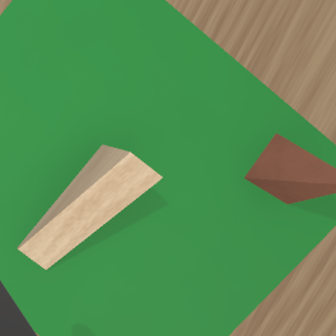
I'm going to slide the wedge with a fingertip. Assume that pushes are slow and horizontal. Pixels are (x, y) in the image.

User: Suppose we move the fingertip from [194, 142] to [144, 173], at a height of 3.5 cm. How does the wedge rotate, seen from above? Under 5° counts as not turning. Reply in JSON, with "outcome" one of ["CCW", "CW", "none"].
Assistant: {"outcome": "none"}

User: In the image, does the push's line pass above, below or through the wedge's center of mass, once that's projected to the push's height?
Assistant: Through it

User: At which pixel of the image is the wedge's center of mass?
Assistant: [93, 197]
